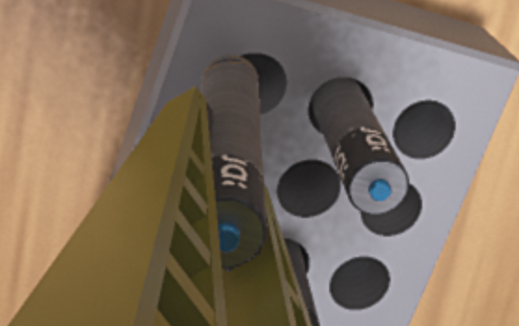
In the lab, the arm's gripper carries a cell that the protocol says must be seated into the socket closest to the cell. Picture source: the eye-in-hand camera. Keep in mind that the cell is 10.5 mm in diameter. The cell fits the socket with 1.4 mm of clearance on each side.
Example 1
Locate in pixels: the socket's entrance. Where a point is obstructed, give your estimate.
(253, 84)

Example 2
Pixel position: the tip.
(229, 80)

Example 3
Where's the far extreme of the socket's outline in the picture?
(259, 115)

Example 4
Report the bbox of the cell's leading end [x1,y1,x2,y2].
[203, 55, 256, 104]

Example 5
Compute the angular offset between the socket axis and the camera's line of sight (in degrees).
28.1°

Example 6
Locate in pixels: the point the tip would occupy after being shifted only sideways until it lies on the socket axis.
(254, 91)

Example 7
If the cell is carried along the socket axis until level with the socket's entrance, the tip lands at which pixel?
(228, 74)

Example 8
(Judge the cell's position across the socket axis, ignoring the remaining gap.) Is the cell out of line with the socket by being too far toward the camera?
Yes

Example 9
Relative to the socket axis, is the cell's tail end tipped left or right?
left

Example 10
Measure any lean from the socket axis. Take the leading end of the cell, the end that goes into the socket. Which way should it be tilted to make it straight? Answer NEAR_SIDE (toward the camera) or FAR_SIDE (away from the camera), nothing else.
NEAR_SIDE

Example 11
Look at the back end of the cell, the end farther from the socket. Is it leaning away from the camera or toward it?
Toward it

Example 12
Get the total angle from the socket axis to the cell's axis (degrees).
5.8°
